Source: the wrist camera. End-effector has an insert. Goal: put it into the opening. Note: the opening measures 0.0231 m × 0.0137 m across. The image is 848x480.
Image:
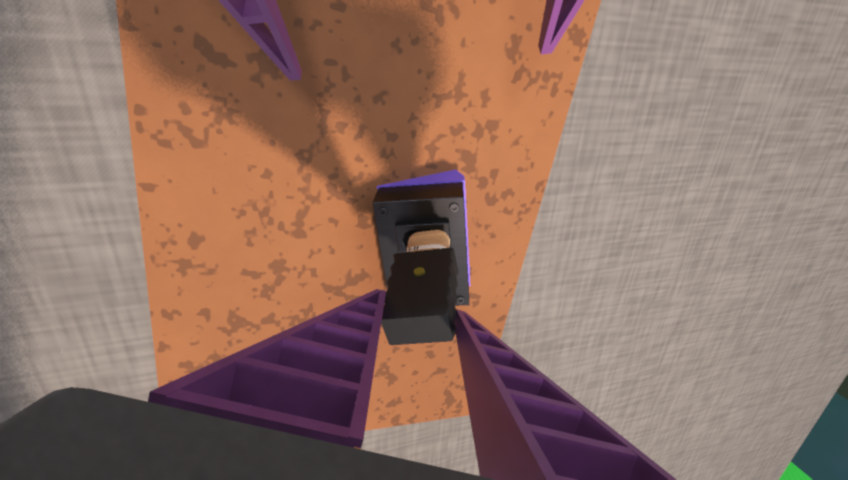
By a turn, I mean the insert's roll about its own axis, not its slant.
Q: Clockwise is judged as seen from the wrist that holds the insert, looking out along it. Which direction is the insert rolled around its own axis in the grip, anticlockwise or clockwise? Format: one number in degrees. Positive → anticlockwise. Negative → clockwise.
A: +26
